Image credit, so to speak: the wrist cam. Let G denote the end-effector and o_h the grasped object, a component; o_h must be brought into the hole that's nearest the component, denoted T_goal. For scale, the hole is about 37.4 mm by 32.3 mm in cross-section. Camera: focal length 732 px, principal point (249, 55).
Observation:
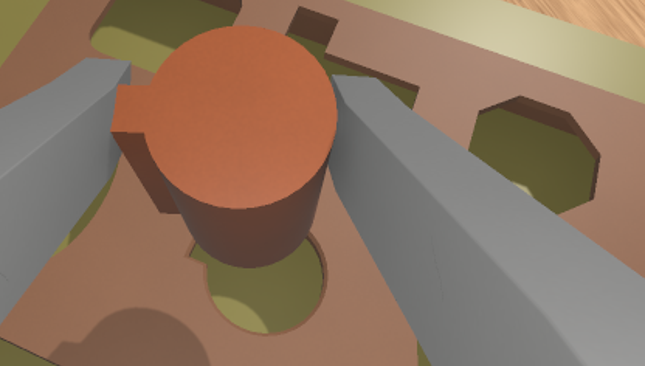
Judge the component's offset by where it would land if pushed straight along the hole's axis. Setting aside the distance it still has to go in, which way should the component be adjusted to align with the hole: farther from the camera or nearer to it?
Nearer
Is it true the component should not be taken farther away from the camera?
Yes
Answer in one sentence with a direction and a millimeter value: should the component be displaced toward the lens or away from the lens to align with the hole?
It should be displaced 5.0 mm toward the lens.
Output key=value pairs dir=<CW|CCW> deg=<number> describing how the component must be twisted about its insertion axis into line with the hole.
dir=CW deg=20
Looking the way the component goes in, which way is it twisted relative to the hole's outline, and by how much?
Counterclockwise, 20°
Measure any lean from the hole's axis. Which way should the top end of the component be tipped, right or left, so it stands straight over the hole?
It should be tipped right.
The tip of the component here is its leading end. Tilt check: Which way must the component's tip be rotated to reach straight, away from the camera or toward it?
The tip must be rotated 10° toward the camera.
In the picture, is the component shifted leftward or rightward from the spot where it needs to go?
It's shifted leftward.
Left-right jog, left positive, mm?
-6.8 mm
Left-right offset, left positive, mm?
6.8 mm
